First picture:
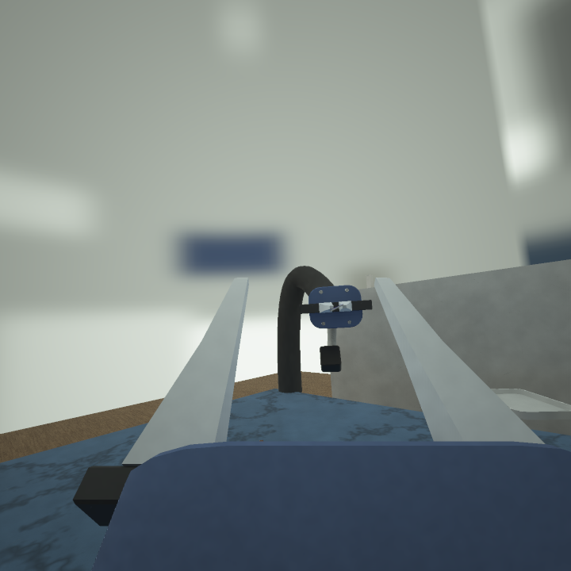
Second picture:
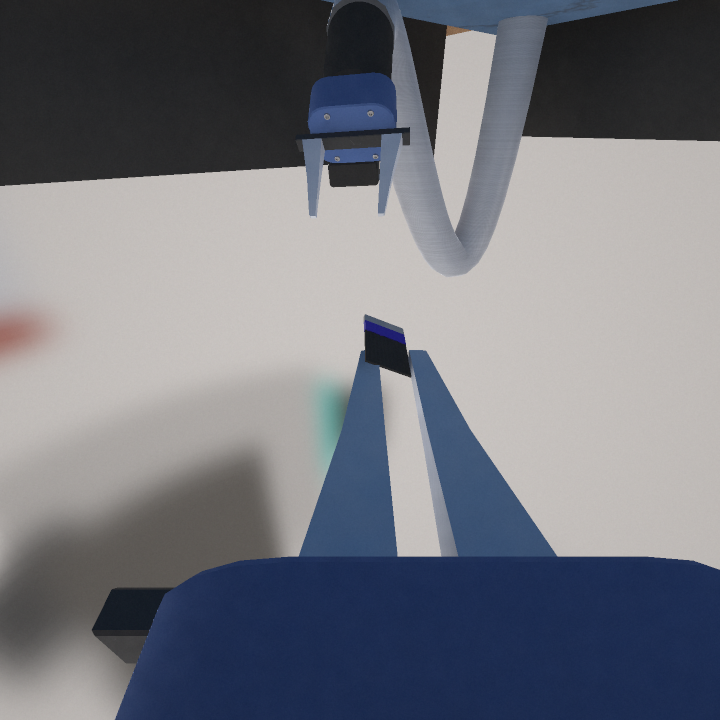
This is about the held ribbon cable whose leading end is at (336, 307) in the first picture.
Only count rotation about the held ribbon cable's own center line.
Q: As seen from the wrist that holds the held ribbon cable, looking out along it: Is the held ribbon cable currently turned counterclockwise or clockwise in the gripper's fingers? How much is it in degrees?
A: clockwise, 23°
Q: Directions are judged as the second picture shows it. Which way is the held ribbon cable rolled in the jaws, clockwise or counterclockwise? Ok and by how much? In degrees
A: clockwise, 23°
